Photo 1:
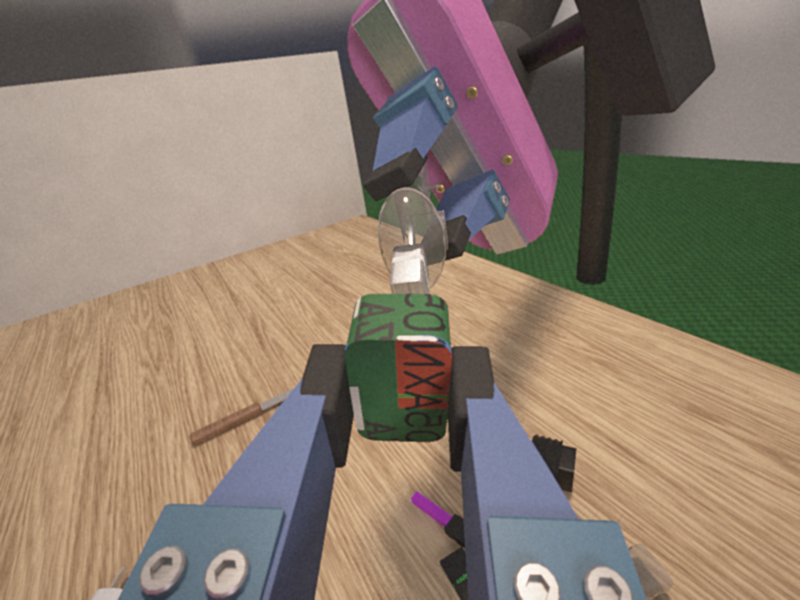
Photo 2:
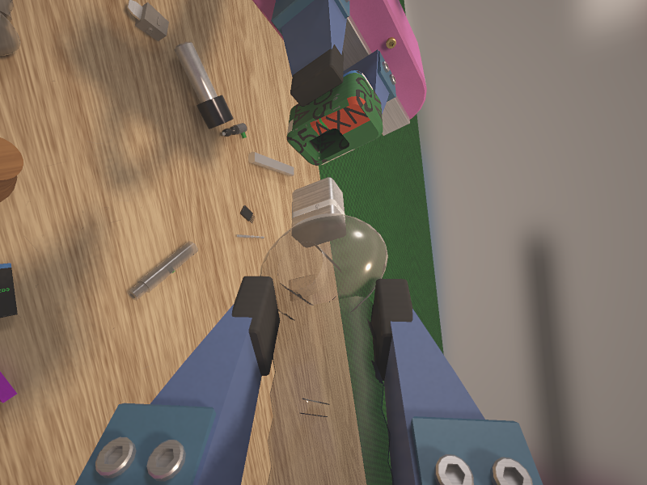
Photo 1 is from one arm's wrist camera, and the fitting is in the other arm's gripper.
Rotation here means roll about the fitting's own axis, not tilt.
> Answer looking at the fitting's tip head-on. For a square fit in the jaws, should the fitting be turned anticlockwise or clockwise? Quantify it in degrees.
24 deg anticlockwise
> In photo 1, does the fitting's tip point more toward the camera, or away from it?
Toward
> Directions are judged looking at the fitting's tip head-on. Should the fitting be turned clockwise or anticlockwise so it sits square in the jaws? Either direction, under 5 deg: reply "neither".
Anticlockwise
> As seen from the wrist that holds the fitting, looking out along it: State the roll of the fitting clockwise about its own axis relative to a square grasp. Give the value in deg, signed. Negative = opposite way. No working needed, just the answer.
-24
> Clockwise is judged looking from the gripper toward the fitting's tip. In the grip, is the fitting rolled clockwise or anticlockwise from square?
Anticlockwise
